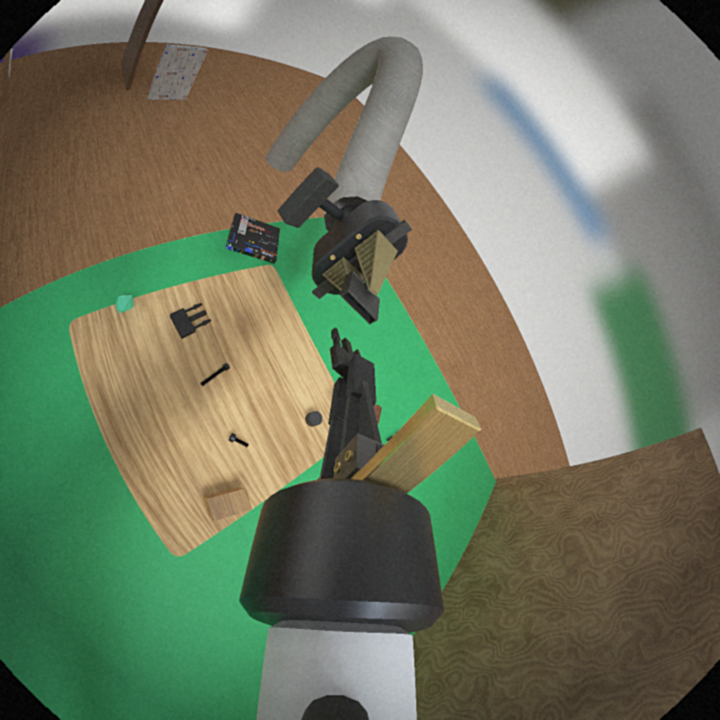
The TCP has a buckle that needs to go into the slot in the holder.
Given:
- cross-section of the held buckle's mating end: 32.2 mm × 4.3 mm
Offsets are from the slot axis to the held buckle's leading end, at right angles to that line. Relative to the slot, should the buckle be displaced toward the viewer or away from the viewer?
Toward the viewer
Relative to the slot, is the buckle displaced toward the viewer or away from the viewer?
Away from the viewer
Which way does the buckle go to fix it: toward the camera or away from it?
Toward the camera, 9.7 mm.
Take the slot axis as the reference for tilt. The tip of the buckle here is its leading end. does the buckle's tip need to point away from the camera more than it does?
no
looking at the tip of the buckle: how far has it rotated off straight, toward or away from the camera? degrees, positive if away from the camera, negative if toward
+15°
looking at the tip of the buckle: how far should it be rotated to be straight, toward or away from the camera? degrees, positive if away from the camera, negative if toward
-15°
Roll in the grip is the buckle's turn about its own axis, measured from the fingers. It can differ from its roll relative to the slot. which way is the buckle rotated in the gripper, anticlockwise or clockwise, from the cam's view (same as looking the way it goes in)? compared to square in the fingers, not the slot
clockwise
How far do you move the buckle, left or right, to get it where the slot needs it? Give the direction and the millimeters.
5.6 mm right
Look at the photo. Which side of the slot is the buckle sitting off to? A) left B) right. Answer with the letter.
A
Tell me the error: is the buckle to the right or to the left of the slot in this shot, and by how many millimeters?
To the left, 5.6 millimeters
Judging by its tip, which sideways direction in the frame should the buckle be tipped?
Right
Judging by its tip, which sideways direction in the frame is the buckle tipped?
Left
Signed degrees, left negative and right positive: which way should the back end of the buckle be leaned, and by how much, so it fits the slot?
-13°
